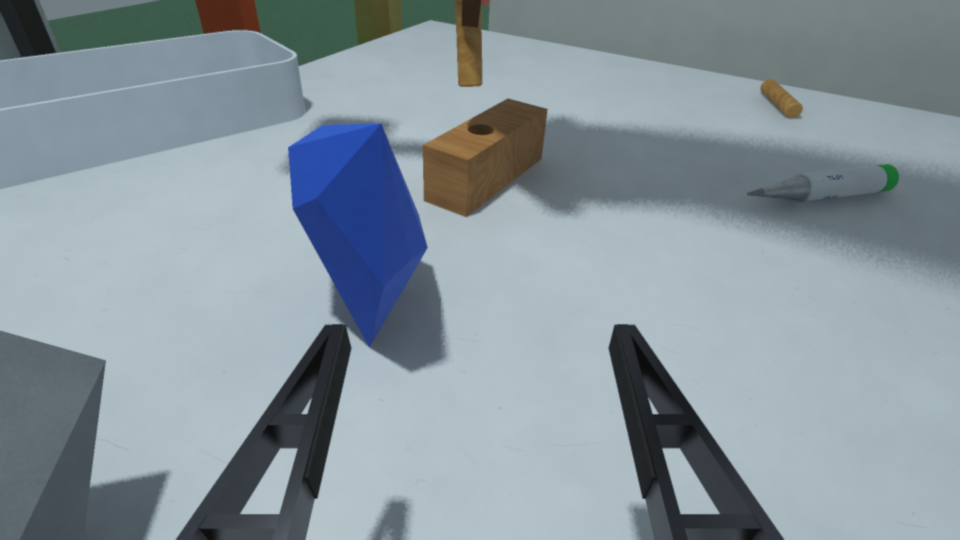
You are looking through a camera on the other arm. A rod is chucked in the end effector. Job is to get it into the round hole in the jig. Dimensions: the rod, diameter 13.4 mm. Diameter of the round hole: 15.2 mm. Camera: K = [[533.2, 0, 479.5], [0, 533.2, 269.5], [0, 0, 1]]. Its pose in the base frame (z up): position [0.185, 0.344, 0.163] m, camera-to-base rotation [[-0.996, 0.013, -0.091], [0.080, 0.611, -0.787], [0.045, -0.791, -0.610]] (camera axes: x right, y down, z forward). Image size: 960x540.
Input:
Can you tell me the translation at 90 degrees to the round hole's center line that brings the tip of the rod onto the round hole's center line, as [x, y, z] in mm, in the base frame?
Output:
[-6.7, 0.6, 0.0]

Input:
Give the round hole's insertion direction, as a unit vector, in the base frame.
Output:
[0.00, 0.00, -1.00]

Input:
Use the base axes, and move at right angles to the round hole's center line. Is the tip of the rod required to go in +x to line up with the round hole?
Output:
no

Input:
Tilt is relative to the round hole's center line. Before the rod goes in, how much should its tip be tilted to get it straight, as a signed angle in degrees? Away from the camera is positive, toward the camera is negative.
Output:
+18°

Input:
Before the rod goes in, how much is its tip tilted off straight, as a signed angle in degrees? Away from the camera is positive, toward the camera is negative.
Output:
-18°

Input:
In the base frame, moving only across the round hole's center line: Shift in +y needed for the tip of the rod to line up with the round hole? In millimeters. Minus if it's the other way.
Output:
+0.6

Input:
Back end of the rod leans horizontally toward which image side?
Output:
Left

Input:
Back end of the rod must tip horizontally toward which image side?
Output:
Right

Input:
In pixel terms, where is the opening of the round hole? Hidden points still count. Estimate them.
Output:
[480, 129]

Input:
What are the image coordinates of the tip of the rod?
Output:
[470, 86]

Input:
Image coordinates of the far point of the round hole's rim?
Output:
[480, 124]

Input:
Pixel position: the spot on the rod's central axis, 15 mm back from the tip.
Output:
[469, 56]

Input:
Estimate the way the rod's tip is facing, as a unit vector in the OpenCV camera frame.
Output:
[0.02, 0.94, 0.34]

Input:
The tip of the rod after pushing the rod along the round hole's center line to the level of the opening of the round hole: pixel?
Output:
[469, 129]

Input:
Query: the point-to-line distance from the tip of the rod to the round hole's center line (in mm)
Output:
6.7
